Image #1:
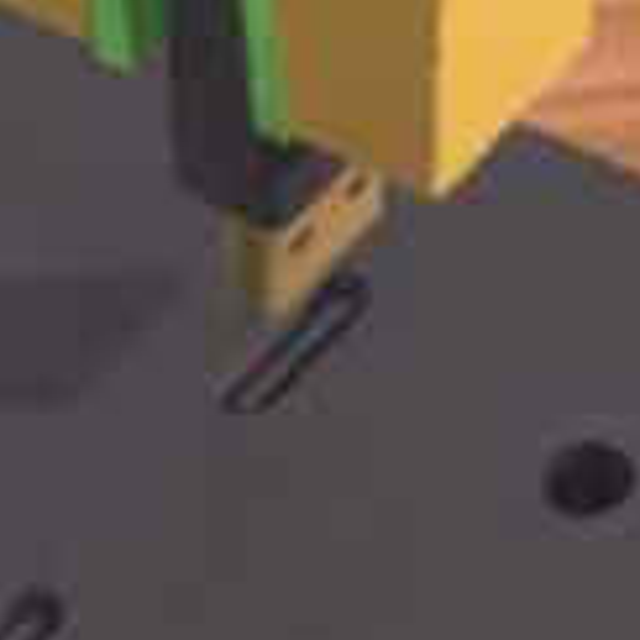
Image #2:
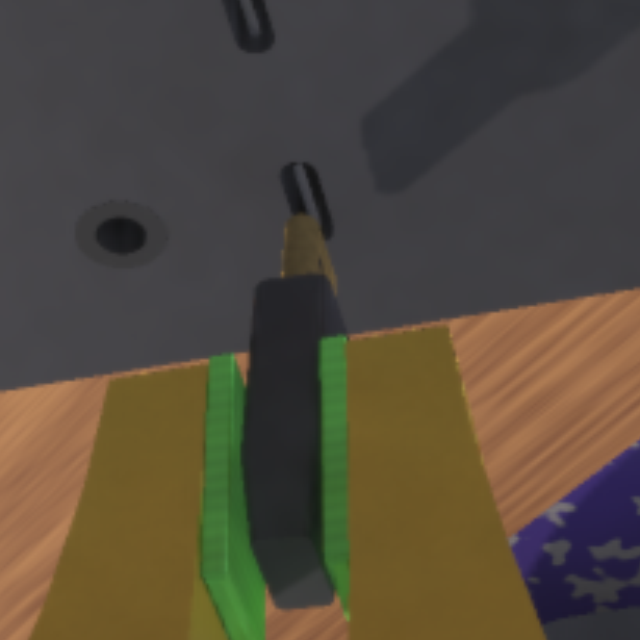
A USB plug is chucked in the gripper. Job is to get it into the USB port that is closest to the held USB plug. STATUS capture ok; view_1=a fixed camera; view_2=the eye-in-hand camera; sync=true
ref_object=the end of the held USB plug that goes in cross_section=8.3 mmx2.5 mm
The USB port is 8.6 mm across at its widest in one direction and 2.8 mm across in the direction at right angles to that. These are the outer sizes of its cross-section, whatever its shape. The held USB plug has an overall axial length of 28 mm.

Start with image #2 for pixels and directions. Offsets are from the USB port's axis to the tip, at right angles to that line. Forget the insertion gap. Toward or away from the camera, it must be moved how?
Toward the camera
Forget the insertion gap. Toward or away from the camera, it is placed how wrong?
Too far away from the camera
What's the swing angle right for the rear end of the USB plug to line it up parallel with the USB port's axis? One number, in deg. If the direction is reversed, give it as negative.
3
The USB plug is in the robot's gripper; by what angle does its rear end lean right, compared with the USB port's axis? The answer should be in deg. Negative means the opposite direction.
-3
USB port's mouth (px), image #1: (293, 341)
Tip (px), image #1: (305, 256)
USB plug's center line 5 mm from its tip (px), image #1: (303, 170)
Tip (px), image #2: (311, 251)
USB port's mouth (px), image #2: (307, 203)
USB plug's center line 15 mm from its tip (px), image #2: (302, 410)
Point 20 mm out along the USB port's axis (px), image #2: (309, 408)
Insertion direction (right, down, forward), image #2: [0.00, -0.62, 0.78]
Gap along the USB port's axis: 3.9 mm
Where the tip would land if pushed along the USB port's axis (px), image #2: (310, 214)
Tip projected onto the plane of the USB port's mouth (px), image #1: (312, 322)
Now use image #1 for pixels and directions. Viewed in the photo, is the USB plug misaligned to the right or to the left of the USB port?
Right
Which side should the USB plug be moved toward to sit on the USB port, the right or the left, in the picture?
left
